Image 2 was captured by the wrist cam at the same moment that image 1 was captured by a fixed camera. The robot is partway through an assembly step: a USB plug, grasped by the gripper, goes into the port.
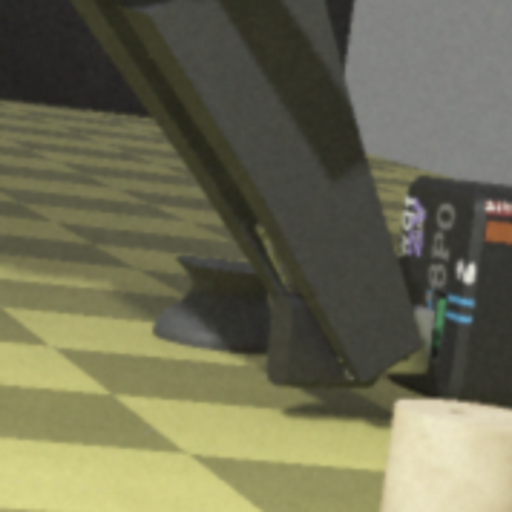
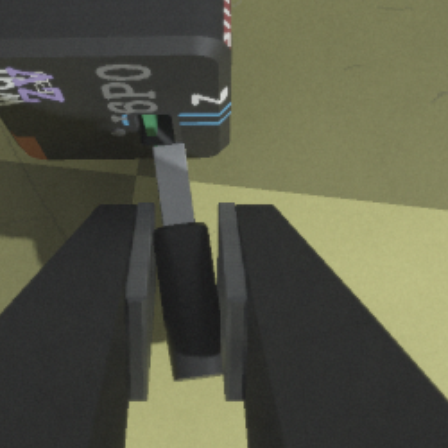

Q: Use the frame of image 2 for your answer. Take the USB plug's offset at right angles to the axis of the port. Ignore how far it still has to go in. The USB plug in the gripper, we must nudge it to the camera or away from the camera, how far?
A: To the camera, 2.7 mm.
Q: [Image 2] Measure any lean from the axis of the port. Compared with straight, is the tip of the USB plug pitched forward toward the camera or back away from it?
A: The tip is pitched forward toward the camera.
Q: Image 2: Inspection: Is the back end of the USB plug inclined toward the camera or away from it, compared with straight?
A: The back end is inclined 3° away from the camera.
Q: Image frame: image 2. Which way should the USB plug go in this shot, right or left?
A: It should go left.
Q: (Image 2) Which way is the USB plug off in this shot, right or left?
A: It's off to the right.
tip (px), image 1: (425, 339)
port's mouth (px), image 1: (436, 324)
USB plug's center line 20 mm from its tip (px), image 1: (336, 340)
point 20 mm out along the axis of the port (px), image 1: (342, 316)
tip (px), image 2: (168, 154)
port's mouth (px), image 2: (155, 130)
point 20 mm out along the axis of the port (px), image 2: (154, 266)
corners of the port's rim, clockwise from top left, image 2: (133, 114), (171, 114), (175, 144), (141, 145)
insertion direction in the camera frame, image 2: [0.00, -0.97, 0.24]
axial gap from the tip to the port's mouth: 2.8 mm
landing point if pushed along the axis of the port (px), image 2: (168, 136)
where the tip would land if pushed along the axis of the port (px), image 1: (438, 340)
